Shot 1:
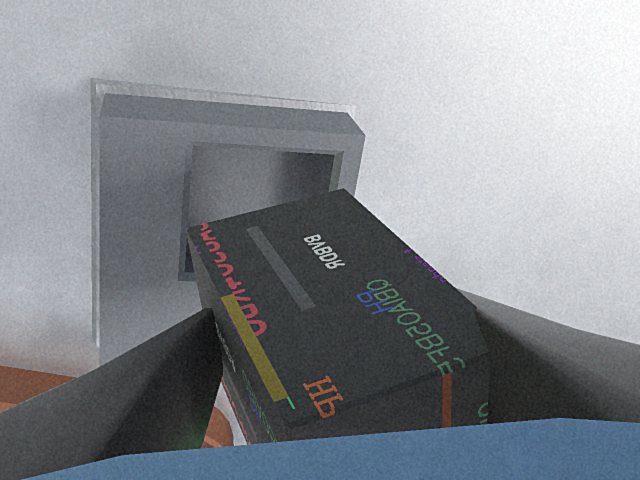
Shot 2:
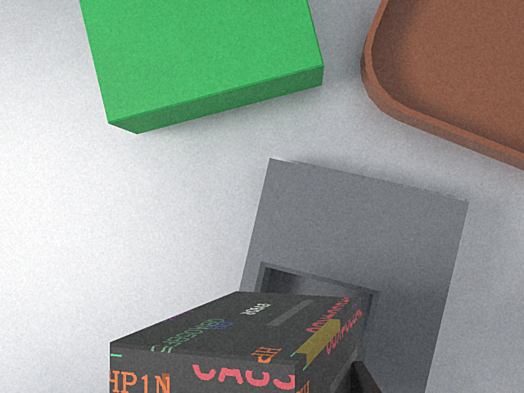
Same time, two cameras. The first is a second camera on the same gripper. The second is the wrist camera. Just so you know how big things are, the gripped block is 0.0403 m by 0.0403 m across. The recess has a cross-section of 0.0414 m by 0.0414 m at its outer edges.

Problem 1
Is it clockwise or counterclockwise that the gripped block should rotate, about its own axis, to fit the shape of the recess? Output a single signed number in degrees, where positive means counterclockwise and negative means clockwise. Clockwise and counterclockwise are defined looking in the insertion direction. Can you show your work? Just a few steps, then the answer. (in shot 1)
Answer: Across its tip, its midline runs from [202, 297] to [345, 256]
Matched to the recess, that would run from [201, 281] to [344, 271]
So it's rolled about 13° counterclockwise
Final answer: -13

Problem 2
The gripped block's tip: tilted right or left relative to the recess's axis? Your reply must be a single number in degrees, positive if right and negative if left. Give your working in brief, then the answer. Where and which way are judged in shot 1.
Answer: Tip at [276, 276]
50 mm back along its center line: [359, 398]
If it were straight, that would be at [316, 412]
The difference has a component of 45.7 px right
At about 5.19 px/mm, that's 45.7 / 5.19 = 8.8 mm
Its tail end leans asin(8.8 / 50) = 10° that way, so its tip points left
Final answer: -10

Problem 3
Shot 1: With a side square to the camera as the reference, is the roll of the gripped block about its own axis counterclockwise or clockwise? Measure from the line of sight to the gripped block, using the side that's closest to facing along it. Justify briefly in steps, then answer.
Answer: Across its tip, its midline runs from [202, 297] to [345, 256]
Square to the camera, that would run from [212, 319] to [338, 233]
So it's rolled about 22° clockwise
Final answer: Clockwise
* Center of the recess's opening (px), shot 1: [258, 217]
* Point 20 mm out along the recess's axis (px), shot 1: [268, 250]
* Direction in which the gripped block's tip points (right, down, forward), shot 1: [-0.37, -0.42, 0.83]
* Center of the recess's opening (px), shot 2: [305, 335]
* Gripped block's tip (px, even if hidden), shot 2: [297, 359]
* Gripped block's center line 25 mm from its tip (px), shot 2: [271, 384]
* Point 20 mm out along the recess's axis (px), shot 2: [301, 348]
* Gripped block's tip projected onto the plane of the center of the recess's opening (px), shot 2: [305, 334]
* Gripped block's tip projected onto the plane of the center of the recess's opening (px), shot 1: [259, 218]
